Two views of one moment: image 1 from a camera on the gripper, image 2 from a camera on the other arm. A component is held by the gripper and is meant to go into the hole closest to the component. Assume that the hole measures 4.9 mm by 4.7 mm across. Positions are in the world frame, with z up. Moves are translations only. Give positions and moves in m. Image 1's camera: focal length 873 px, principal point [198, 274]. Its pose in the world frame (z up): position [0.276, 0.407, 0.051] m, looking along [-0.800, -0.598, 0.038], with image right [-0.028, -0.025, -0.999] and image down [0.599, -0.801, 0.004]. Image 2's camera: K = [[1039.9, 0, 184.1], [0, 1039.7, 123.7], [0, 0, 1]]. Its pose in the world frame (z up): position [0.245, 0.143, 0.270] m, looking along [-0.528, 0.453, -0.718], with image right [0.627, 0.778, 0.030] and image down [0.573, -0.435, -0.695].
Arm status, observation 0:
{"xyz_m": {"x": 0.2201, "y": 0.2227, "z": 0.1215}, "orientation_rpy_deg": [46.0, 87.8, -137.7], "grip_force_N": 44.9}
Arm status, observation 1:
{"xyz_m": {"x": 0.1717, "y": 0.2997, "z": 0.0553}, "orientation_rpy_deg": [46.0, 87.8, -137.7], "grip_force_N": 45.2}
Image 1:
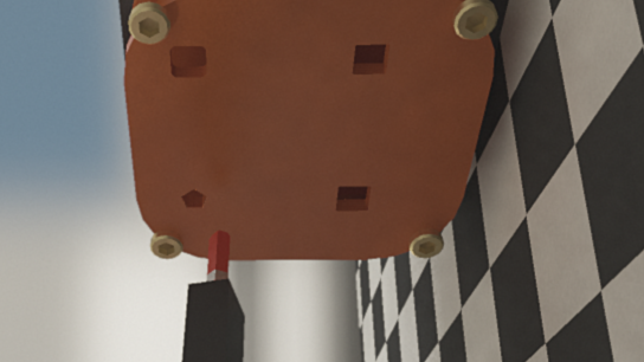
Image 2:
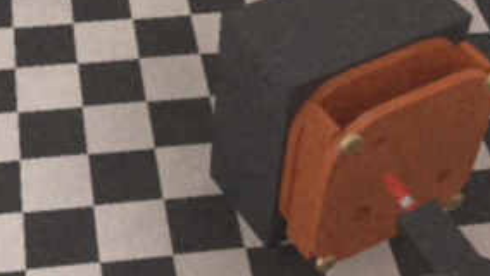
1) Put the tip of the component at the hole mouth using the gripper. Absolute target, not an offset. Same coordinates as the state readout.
{"x": 0.1644, "y": 0.3031, "z": 0.0606}

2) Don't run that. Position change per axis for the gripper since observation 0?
{"x": -0.0484, "y": 0.0770, "z": -0.0662}
